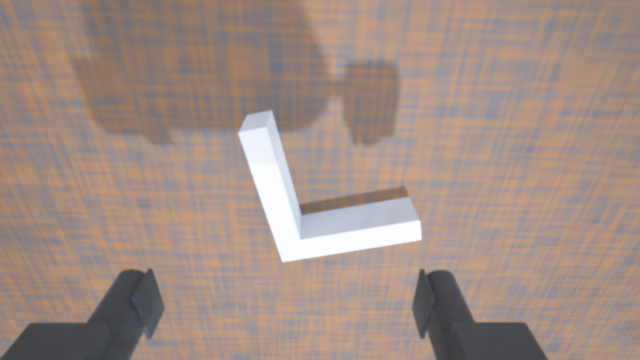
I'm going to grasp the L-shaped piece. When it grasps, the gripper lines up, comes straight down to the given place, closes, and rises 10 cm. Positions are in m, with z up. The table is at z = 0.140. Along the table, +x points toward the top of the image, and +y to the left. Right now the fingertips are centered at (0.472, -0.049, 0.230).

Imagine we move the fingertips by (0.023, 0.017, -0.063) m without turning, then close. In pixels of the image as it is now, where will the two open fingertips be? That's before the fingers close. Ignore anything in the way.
(163, 162) and (358, 163)

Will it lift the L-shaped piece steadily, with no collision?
No
